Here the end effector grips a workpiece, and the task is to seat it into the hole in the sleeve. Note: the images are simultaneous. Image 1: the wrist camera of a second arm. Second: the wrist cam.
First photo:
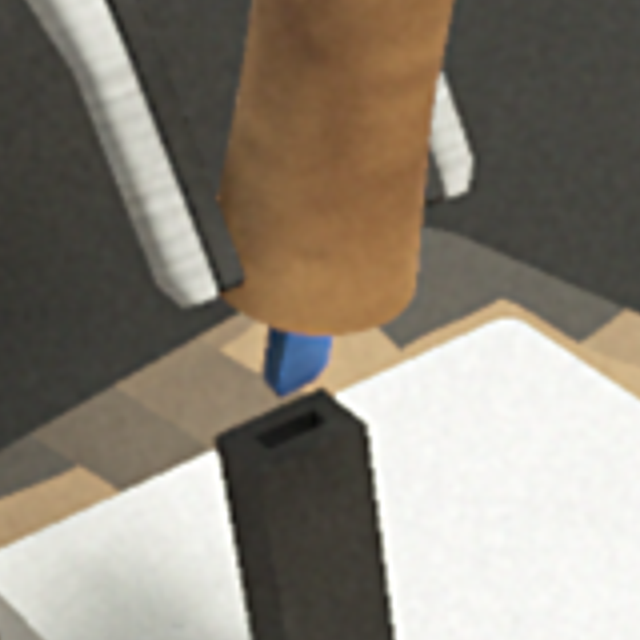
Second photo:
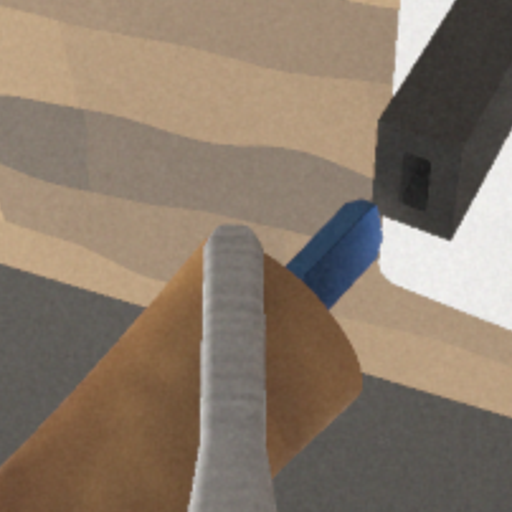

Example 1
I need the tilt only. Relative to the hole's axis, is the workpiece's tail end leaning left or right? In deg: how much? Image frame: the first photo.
13° right
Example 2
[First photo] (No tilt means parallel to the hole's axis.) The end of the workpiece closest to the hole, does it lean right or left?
It leans left.
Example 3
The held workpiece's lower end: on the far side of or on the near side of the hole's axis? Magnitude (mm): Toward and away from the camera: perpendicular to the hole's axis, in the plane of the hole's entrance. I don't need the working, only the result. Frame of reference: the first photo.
1 mm to the near side
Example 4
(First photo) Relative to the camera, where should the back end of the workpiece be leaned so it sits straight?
Away from the camera
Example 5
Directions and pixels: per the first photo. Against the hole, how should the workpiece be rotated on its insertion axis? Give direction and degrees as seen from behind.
Clockwise 10°
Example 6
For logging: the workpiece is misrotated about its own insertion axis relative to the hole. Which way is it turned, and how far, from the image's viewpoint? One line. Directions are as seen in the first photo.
counterclockwise 10 degrees
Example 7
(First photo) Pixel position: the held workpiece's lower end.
[292, 383]
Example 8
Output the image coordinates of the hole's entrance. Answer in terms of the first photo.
[291, 429]
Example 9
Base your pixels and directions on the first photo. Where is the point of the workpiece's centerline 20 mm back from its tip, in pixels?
[324, 180]
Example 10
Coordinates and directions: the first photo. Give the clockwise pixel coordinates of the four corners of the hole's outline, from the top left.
[252, 437], [313, 409], [329, 421], [268, 450]
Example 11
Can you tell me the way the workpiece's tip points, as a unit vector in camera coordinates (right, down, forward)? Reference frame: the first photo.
[-0.21, 0.70, 0.68]
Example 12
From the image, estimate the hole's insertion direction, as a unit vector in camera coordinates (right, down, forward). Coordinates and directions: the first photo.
[0.04, 0.79, 0.62]
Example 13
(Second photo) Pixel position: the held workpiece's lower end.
[373, 218]
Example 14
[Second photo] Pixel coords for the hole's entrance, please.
[414, 182]
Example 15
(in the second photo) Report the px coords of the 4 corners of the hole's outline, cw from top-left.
[403, 151], [431, 161], [426, 212], [398, 202]
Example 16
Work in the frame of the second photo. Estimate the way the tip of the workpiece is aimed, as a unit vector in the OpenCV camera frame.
[0.69, -0.55, 0.47]
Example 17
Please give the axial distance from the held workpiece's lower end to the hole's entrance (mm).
5
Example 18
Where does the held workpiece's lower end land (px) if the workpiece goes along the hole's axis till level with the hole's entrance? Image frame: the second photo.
[398, 176]
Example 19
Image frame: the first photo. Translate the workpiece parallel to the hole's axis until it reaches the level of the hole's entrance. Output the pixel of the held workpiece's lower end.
[300, 436]
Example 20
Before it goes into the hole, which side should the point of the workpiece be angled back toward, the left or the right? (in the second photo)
It should be angled back toward the left.
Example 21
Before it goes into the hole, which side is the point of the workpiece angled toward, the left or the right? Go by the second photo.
It's angled toward the right.
